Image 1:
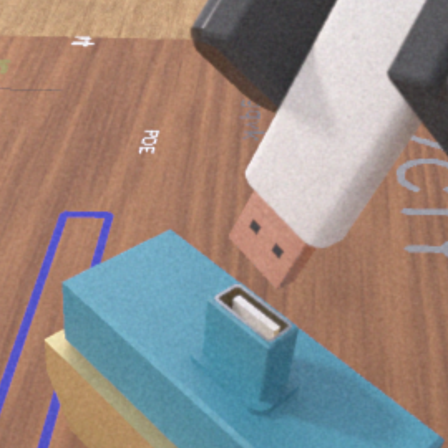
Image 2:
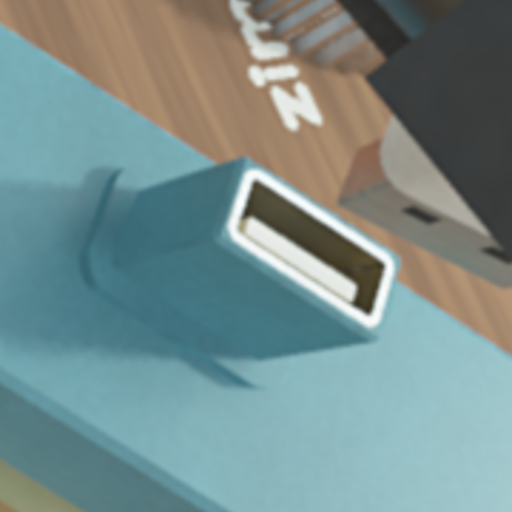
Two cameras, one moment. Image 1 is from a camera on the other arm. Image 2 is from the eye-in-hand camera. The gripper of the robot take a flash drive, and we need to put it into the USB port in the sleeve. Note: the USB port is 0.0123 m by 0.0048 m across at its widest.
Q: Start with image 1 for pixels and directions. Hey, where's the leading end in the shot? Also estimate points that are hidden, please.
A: (261, 259)

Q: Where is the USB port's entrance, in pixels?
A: (253, 311)

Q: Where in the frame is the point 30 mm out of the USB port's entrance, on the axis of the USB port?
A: (275, 162)

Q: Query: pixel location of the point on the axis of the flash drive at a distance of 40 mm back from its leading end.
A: (384, 55)

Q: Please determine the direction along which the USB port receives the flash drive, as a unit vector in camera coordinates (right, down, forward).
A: [-0.15, 0.81, 0.56]

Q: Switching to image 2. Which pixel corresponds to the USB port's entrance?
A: (311, 247)

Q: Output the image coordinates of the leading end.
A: (430, 218)

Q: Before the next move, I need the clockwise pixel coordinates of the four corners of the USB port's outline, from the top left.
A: (253, 175), (387, 262), (371, 320), (233, 231)

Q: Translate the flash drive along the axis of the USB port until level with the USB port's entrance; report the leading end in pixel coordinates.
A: (311, 247)

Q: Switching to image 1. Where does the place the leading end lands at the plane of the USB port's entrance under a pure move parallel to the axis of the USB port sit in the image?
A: (253, 311)

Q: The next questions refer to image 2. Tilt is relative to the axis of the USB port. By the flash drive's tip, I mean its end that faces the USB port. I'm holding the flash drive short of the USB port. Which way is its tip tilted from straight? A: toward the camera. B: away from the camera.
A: B

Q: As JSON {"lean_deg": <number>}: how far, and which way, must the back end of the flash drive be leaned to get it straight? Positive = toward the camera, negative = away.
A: {"lean_deg": -17.1}

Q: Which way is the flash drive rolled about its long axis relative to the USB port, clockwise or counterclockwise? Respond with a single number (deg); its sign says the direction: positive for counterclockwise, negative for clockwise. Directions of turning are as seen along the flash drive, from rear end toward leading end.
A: 0.0

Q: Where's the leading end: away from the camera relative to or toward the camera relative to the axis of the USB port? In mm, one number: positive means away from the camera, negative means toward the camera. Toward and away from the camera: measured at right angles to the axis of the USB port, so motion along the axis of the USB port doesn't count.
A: 0
